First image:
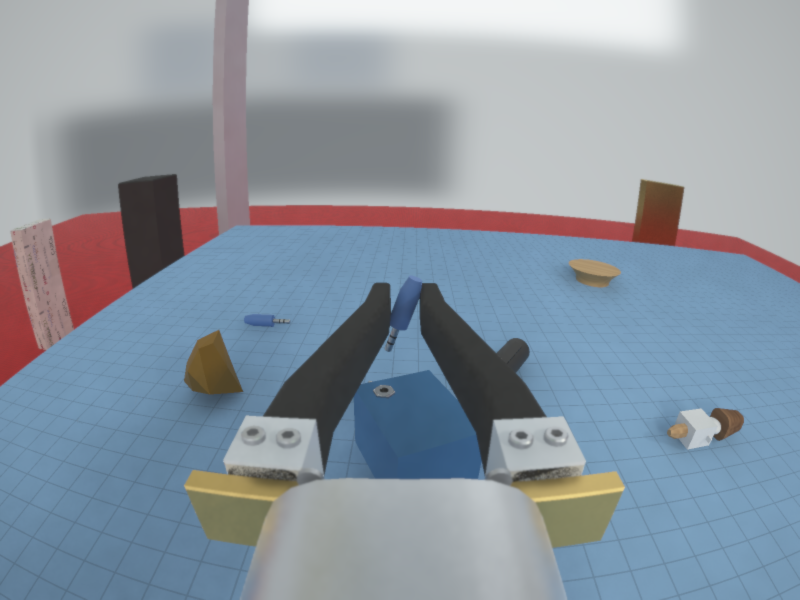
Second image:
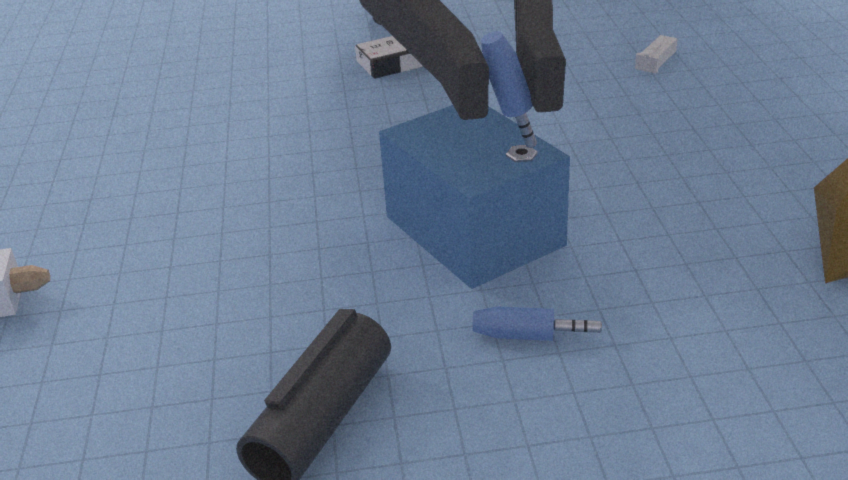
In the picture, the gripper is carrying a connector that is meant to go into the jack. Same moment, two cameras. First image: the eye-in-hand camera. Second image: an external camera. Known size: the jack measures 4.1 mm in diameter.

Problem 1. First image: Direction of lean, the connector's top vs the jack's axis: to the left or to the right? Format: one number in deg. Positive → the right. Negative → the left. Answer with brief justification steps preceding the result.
Tip at (387, 350)
30 mm back along its center line: (409, 294)
If it were straight, that would be at (388, 290)
The difference has a component of 21.1 px to the right
At about 2.27 px/mm, that's 21.1 / 2.27 = 9.3 mm
Its top leans asin(9.3 / 30) = 18° that way, so its tip points to the left
=> +18
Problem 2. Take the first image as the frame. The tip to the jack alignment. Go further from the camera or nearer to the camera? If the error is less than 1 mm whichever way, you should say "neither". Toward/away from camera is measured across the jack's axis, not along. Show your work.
The first image: tip at (387, 350), jack at (384, 390)
The second image: tip at (531, 145), jack at (521, 151)
Let g be the gap along the axis, d the offset away from the first image's camera, and s the offset to the right in the first image
s ≈ 1.4 mm
In the first image it looks 18.6 mm out along the axis: 0.83 g + 0.56 d = 18.6
In the second image it looks 1.8 mm out along the axis: 0.86 g - 0.49 d - 0.13 s = 1.8
Solving: g = 11.5 mm, d = 16.2 mm
=> nearer
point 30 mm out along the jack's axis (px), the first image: (384, 330)
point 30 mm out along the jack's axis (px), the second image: (521, 64)
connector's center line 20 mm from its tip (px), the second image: (511, 90)
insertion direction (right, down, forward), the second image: [0.05, 0.81, 0.58]
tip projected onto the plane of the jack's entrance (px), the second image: (531, 178)
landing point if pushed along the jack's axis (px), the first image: (387, 371)
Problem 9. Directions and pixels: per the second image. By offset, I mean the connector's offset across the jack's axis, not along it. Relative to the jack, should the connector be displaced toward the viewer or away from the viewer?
Away from the viewer
